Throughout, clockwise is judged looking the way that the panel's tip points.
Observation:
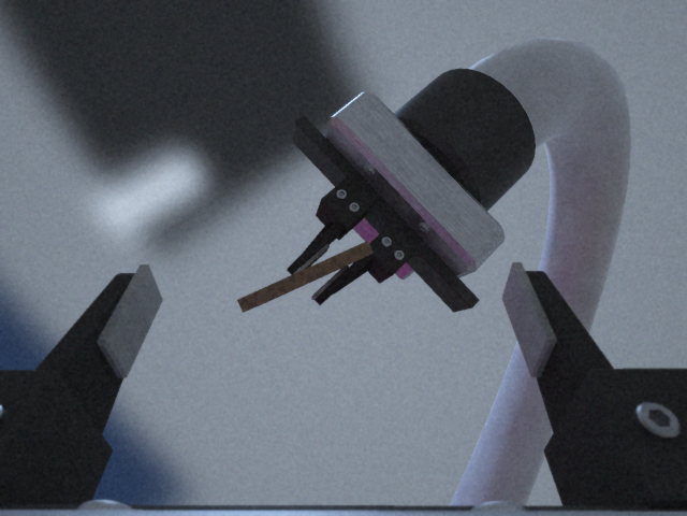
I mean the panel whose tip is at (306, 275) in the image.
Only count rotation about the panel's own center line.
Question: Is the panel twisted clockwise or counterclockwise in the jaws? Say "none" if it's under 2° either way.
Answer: counterclockwise
